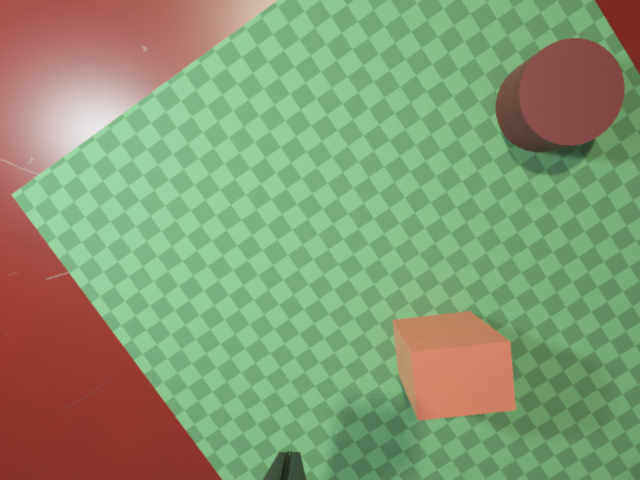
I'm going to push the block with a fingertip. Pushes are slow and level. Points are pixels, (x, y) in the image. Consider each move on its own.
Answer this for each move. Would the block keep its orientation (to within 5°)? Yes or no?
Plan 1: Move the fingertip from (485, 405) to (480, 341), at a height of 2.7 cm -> No
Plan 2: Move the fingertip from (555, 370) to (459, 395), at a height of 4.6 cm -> No
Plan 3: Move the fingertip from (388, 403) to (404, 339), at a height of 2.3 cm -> No
